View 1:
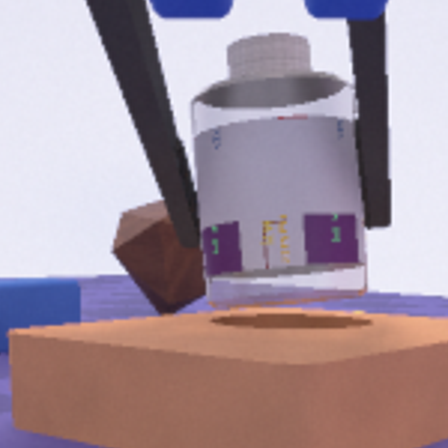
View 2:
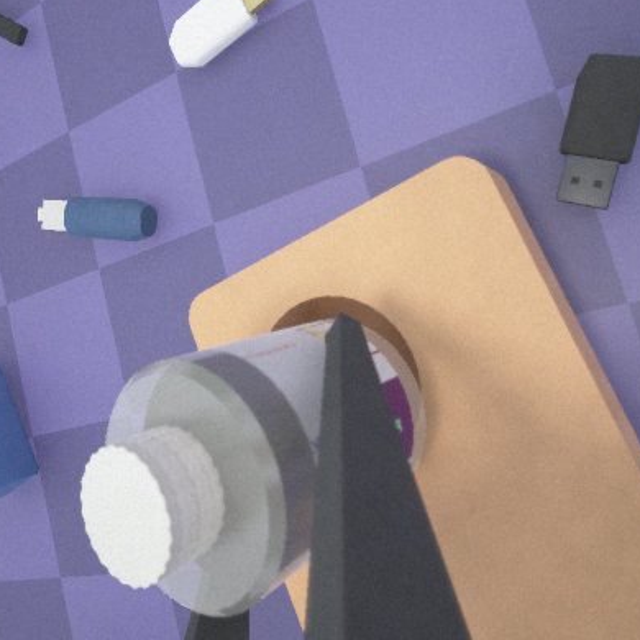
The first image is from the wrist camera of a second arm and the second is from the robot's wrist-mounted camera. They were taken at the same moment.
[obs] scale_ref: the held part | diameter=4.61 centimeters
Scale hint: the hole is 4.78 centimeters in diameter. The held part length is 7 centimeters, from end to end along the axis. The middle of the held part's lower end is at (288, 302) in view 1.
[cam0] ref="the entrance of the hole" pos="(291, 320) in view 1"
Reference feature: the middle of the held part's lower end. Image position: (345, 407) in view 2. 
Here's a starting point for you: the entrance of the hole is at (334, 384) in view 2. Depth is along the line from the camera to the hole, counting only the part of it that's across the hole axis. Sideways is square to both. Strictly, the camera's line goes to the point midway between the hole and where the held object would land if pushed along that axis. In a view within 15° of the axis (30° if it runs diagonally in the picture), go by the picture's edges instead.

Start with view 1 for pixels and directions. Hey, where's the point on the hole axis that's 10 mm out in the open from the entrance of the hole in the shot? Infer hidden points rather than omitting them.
(292, 286)
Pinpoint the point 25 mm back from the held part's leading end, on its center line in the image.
(281, 212)
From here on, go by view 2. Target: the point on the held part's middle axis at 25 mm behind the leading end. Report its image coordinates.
(286, 436)
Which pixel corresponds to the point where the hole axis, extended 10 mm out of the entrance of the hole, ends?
(318, 392)
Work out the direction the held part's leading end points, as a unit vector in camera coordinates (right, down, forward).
[0.59, -0.04, 0.81]
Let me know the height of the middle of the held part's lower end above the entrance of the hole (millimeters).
5.8
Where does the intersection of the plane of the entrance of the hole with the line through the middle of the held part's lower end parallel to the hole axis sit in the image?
(354, 402)
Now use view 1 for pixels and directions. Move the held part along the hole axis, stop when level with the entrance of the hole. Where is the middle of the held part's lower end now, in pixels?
(288, 323)
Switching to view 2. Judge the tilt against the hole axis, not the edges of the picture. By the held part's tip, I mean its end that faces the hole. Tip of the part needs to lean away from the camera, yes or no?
Yes
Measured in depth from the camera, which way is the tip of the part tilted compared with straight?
Toward the camera
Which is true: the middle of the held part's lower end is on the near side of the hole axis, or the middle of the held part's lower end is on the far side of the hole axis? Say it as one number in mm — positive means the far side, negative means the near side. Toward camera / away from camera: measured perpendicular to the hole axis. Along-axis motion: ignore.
-2.8
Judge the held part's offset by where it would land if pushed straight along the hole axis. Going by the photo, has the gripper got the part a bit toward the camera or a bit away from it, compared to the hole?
A bit toward the camera, 2.8 mm.
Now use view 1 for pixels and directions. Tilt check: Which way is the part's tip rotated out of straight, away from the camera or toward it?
The tip is rotated 6° toward the camera.
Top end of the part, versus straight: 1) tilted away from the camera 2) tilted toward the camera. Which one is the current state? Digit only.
1
